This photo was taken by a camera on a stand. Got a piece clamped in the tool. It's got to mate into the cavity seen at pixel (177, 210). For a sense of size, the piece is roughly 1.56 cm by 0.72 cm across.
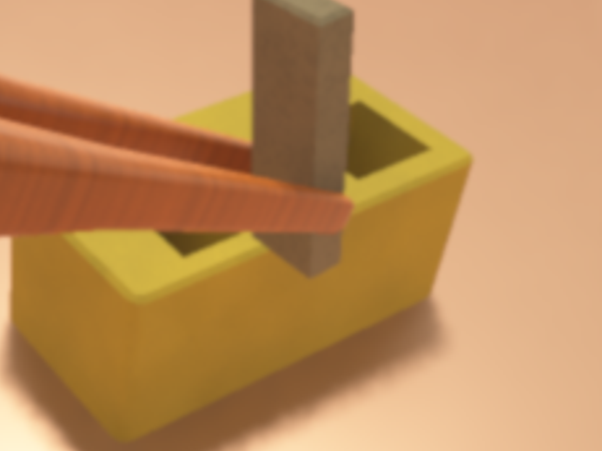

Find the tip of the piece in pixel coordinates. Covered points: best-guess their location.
[295, 252]

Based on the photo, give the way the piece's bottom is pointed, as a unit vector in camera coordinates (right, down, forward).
[0.13, 0.78, 0.61]

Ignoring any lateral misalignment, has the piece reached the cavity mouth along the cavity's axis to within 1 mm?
no

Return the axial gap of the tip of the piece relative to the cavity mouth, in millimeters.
5.8 mm

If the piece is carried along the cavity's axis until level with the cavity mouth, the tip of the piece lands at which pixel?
[290, 276]

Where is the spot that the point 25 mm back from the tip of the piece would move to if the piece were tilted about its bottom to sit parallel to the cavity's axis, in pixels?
[319, 141]

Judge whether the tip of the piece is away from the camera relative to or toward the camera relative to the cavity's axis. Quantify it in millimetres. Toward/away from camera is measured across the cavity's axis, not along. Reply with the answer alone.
toward, 13.9 mm

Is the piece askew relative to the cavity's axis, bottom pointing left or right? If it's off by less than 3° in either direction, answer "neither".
right
